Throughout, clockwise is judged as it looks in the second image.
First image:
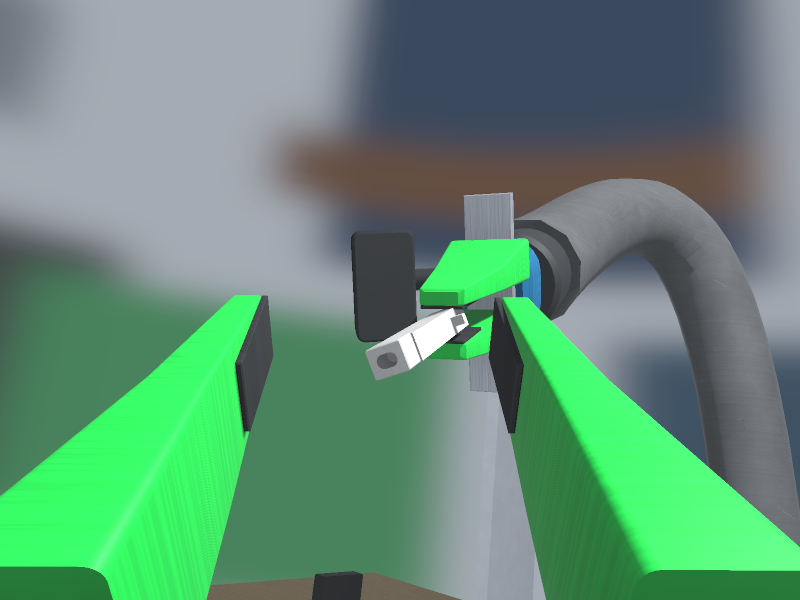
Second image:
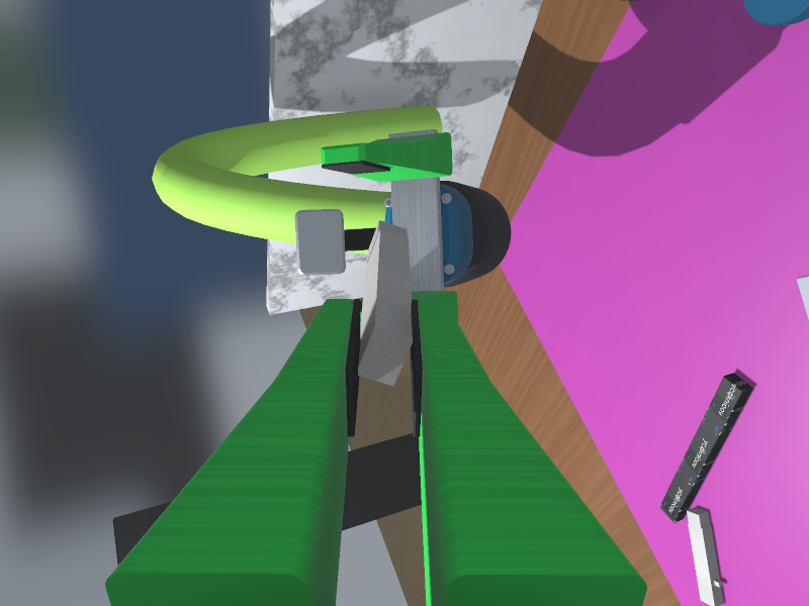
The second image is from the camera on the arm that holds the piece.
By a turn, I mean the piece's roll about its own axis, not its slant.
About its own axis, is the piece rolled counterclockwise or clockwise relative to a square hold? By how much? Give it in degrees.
Clockwise, 19°

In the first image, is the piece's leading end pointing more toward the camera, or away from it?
Toward

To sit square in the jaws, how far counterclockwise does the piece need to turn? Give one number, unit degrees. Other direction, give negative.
19
